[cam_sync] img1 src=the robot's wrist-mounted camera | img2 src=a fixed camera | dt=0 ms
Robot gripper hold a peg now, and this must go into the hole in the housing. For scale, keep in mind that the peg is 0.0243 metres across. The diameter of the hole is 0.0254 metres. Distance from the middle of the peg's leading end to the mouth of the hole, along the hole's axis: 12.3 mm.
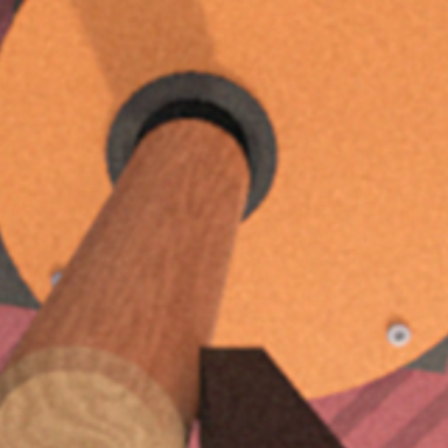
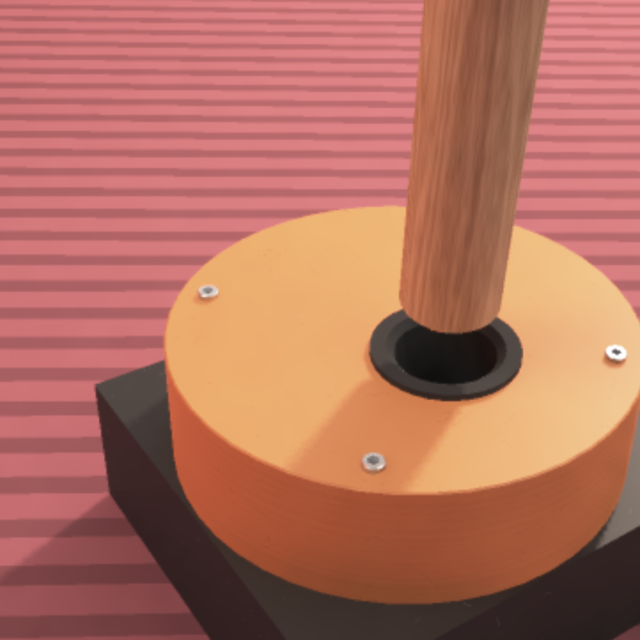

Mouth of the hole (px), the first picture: (191, 157)
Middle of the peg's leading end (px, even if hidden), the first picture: (190, 175)
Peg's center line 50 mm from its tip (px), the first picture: (156, 258)
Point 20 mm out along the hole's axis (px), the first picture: (189, 187)
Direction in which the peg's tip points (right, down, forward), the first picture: [0.15, -0.27, 0.95]
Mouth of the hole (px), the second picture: (446, 346)
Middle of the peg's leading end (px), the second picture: (449, 304)
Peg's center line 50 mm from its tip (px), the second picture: (471, 125)
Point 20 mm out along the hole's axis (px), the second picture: (451, 278)
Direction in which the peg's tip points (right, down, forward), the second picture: [-0.07, 0.77, 0.63]
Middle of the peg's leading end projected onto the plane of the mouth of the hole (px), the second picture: (446, 346)
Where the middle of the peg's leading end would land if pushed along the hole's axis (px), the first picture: (191, 157)

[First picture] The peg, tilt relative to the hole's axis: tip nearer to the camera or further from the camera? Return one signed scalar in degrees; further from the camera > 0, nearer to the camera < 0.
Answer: 2

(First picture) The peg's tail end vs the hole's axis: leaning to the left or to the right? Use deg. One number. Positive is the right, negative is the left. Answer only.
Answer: -5

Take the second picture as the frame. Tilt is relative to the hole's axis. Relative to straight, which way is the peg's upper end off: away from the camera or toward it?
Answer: Its upper end is off toward the camera.

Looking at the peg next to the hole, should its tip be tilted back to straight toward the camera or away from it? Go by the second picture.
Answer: Its tip should be tilted back toward the camera.
